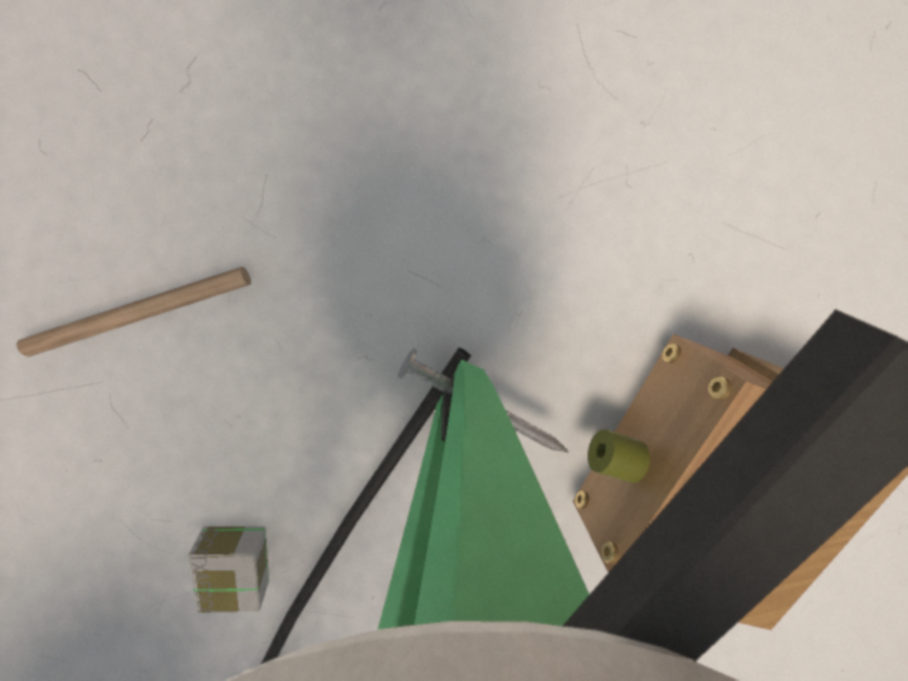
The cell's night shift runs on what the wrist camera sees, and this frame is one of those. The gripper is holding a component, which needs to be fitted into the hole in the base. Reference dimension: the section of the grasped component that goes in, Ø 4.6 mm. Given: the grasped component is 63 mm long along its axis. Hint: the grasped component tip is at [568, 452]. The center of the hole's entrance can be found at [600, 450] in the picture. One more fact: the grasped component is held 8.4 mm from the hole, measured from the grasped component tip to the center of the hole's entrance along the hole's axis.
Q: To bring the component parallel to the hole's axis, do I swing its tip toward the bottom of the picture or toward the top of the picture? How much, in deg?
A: Up, 10°
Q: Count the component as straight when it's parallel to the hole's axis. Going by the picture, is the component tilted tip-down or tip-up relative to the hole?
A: tip-down
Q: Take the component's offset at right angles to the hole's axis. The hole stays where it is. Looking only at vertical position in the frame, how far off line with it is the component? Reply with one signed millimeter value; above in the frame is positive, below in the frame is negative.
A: -3.6 mm
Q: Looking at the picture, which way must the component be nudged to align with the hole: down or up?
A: Up
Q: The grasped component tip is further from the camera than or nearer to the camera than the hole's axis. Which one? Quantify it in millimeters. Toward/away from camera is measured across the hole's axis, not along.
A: Further, 4.8 mm
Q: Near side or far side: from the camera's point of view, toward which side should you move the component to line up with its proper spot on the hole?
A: Near side
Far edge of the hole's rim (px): [595, 449]
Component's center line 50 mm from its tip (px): [441, 382]
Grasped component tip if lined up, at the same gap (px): [578, 443]
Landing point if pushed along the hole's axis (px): [589, 458]
